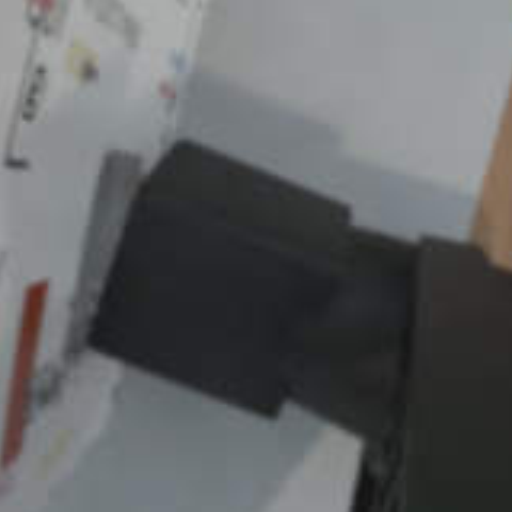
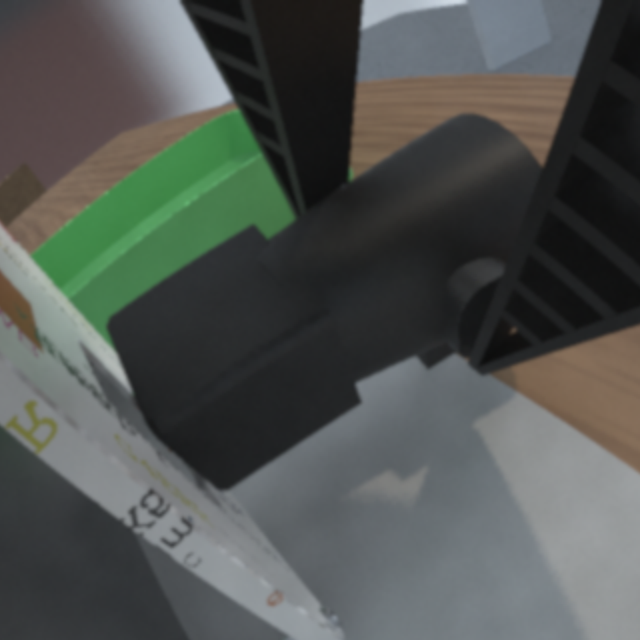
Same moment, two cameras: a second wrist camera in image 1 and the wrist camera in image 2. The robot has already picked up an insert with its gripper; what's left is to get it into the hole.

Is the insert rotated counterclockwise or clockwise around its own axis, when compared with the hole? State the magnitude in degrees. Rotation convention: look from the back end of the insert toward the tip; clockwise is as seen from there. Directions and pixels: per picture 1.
Counterclockwise, 18°

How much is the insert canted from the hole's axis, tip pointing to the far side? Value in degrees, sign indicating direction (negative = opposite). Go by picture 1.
-4

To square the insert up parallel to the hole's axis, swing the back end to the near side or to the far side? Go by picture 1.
Near side

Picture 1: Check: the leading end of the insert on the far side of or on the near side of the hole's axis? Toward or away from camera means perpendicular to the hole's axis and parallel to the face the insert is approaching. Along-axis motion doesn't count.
Far side

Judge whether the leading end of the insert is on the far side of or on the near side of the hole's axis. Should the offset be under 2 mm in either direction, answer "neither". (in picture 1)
neither

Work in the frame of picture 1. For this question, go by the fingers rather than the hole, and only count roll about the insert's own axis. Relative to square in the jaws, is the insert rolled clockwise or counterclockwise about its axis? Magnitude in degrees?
Clockwise, 14°

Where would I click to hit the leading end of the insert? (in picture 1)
(132, 236)

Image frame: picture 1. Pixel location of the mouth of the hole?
(105, 251)

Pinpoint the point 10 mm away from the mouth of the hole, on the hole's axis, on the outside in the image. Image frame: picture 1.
(175, 267)

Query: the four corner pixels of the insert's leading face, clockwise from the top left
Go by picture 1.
(178, 136), (128, 275), (83, 348), (137, 185)

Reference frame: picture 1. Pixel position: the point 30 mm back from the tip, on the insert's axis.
(331, 316)

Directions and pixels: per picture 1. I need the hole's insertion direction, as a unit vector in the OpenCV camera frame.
[-0.97, -0.22, -0.12]

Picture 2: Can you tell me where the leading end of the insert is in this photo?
(162, 409)

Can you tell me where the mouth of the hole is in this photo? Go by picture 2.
(147, 422)

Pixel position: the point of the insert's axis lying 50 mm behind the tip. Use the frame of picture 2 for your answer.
(425, 247)

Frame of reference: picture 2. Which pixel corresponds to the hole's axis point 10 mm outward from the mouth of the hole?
(196, 378)

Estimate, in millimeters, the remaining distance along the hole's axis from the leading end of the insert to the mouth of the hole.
3 mm

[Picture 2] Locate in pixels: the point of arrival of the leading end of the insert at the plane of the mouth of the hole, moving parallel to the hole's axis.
(149, 422)

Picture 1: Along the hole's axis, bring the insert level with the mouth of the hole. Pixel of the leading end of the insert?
(112, 232)

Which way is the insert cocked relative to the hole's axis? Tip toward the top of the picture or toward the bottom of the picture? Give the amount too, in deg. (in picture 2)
Up, 8°

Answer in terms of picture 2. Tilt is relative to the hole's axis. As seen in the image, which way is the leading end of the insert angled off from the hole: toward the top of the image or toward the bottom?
top
